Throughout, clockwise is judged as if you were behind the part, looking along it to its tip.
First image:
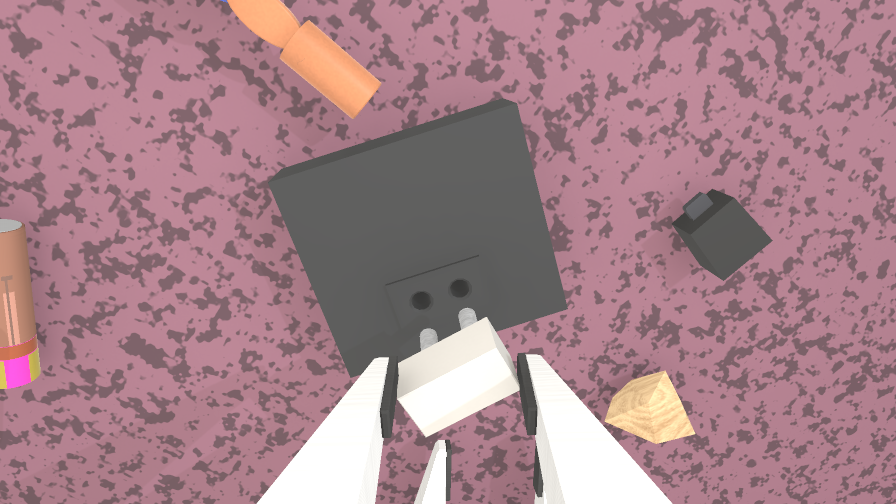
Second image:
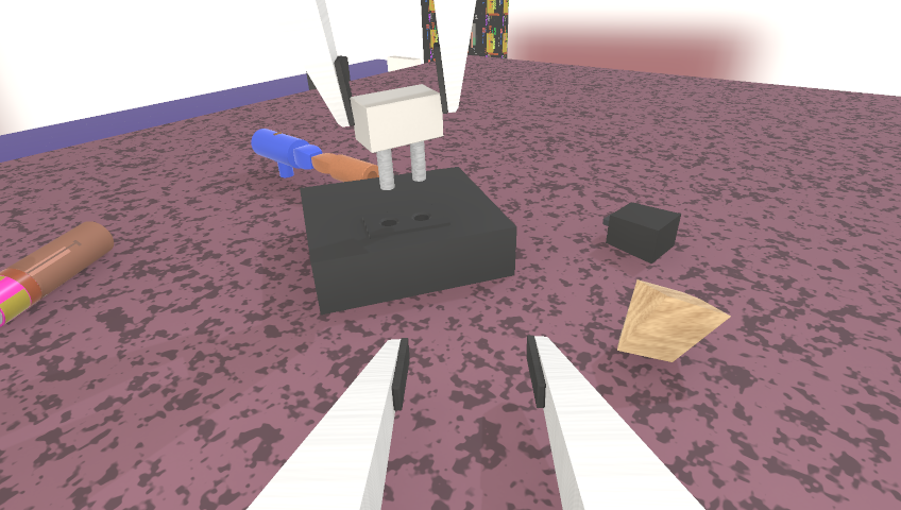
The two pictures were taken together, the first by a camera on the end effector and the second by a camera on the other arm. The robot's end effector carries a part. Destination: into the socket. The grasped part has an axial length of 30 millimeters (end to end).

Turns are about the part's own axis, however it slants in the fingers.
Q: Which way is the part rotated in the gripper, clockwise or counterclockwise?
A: counterclockwise

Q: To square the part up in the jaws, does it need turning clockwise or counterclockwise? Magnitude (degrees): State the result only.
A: clockwise, 27°
